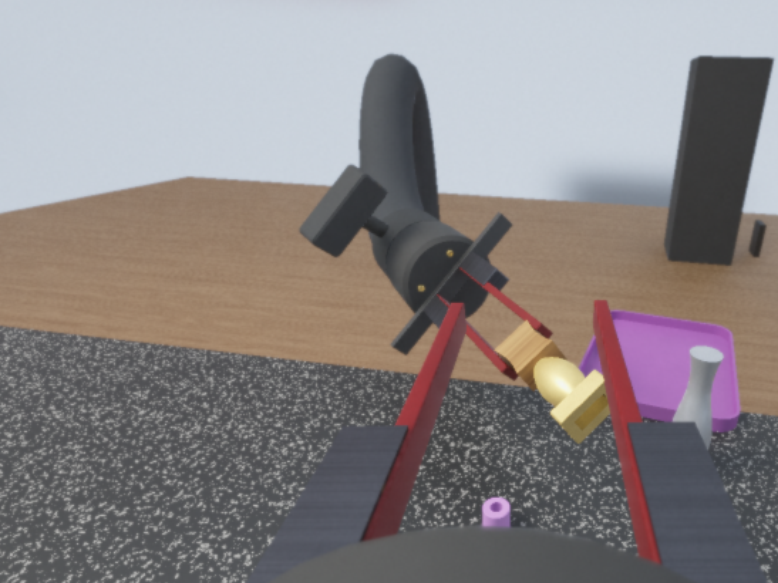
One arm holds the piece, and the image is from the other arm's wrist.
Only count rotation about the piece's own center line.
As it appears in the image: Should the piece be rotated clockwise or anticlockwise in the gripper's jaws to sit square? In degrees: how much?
10° anticlockwise
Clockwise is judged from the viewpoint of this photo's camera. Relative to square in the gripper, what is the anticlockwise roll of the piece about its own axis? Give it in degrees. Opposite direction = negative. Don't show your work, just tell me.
-10
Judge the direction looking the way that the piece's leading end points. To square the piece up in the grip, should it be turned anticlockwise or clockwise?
clockwise
